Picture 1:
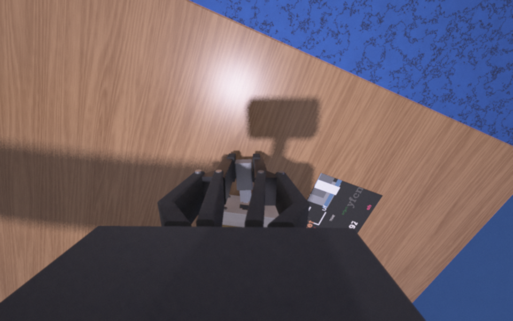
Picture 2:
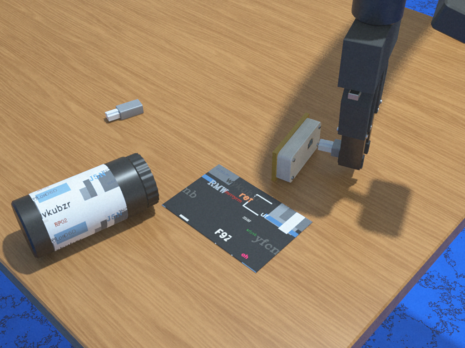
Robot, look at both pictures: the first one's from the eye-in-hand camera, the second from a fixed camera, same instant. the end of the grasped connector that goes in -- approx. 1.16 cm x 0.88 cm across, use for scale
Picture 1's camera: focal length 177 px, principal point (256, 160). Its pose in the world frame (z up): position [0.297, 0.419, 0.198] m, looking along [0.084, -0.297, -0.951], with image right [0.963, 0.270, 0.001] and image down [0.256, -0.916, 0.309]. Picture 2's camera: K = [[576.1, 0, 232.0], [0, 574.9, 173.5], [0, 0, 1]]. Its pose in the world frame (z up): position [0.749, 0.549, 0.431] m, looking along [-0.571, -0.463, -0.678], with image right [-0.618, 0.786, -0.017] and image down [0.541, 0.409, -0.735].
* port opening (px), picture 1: (245, 206)
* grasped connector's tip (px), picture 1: (245, 200)
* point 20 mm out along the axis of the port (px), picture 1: (247, 191)
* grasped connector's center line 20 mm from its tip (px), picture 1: (244, 183)
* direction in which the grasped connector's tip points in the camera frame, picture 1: [0.04, 0.95, 0.30]
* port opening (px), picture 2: (310, 143)
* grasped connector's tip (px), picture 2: (319, 144)
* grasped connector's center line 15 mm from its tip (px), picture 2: (332, 147)
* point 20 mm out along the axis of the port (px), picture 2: (327, 149)
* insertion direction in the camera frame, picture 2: [-0.86, -0.34, 0.39]
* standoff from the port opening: 10.3 mm
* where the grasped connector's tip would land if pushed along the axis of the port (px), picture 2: (310, 141)
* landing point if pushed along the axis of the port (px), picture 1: (244, 208)
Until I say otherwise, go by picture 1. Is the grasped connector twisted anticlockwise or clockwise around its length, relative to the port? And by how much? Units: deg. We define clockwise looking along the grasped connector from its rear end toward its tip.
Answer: Unclear from this view: probably between 25.0 degrees clockwise and 4.0 degrees anticlockwise. I'd look again from closer, or from another side.
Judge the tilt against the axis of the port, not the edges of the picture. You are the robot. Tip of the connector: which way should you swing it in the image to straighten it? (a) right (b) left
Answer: b
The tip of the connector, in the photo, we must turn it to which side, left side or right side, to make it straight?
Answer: left
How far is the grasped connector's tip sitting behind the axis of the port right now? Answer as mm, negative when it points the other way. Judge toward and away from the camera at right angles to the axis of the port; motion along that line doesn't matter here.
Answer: -3.1
